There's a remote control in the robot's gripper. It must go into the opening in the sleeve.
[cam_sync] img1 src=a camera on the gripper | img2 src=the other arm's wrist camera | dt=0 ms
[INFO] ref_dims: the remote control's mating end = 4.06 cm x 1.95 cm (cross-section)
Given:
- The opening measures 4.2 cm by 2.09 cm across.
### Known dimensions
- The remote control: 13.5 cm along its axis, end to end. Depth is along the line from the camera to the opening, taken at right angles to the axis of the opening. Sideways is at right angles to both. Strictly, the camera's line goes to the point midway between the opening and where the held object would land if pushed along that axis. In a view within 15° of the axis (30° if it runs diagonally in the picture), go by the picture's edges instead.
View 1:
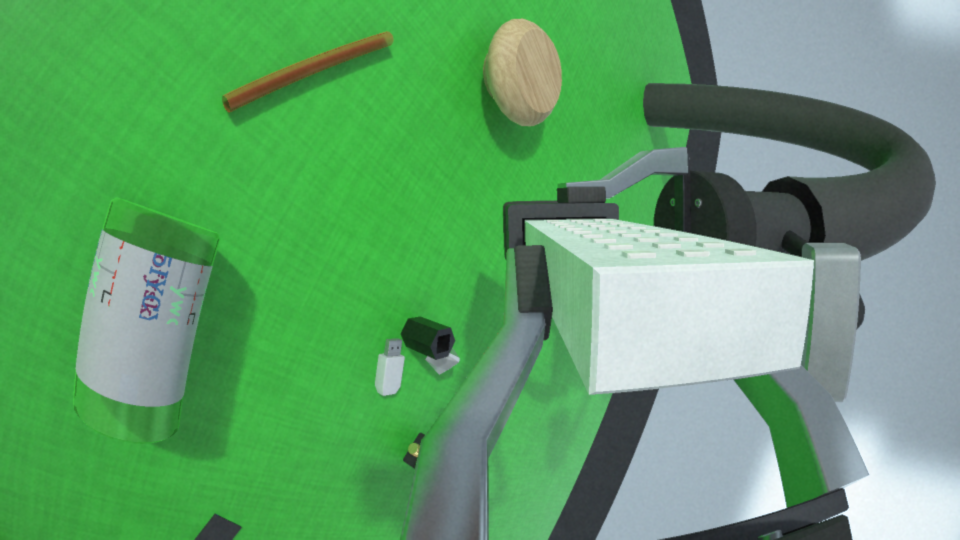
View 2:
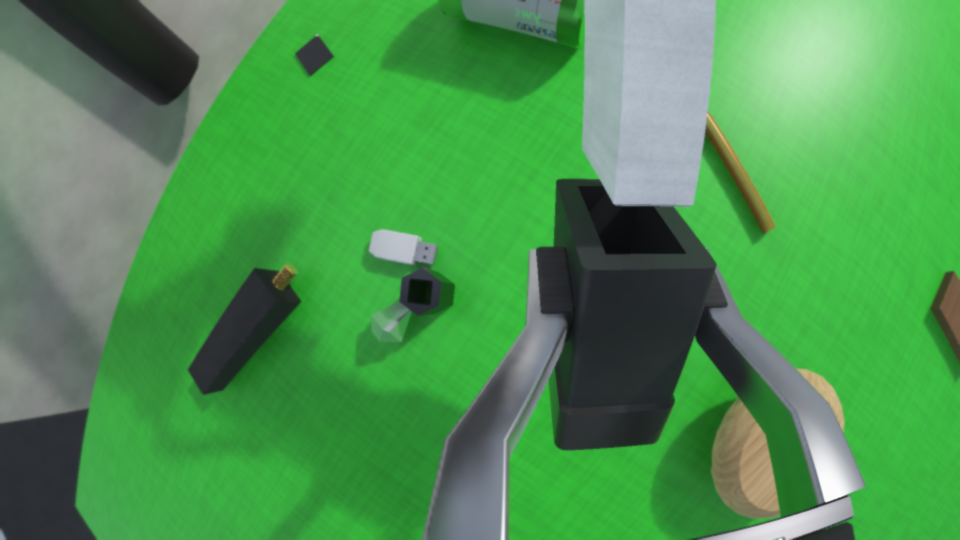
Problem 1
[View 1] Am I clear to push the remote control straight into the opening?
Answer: Yes. It's lined up and straight, so slide it straight in.
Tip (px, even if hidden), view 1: [569, 240]
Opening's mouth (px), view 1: [565, 238]
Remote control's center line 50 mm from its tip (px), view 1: [594, 254]
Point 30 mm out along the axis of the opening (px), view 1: [577, 245]
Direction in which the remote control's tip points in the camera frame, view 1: [0.03, -0.16, 0.99]
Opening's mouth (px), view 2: [625, 214]
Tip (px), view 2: [630, 175]
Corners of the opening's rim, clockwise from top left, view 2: [577, 186], [639, 186], [686, 253], [605, 254]
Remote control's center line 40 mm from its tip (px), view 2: [640, 23]
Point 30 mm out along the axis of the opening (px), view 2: [636, 108]
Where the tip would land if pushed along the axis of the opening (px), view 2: [625, 214]
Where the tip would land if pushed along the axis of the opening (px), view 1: [565, 238]
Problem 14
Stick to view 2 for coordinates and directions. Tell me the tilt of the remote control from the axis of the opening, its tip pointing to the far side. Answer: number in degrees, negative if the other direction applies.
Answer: 0
